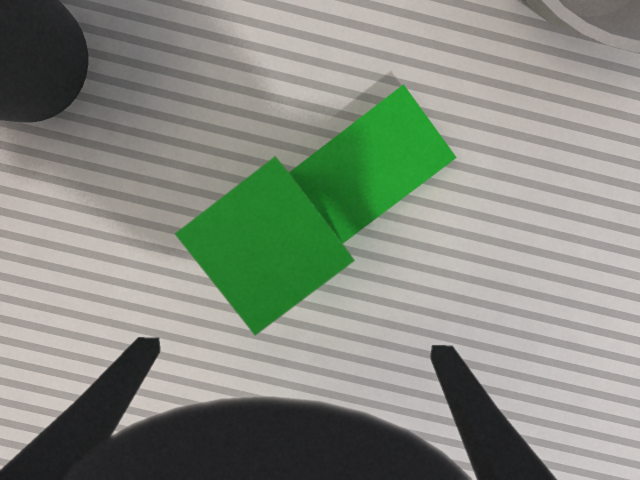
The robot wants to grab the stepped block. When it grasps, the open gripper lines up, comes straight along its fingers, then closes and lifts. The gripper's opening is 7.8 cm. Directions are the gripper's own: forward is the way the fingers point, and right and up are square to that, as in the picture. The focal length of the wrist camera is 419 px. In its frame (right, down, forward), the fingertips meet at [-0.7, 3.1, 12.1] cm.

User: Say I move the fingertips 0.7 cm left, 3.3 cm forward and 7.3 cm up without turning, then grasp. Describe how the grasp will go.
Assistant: The fingers miss it, and close on air.

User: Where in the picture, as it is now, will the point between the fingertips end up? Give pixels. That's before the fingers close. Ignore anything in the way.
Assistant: [280, 79]

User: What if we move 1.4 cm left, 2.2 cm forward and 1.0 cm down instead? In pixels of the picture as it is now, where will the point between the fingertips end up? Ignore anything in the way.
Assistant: [258, 333]

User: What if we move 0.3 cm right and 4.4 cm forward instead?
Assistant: [310, 281]

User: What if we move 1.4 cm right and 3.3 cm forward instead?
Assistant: [340, 296]

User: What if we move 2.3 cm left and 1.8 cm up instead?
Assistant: [213, 289]

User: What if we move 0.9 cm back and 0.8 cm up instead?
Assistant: [294, 341]
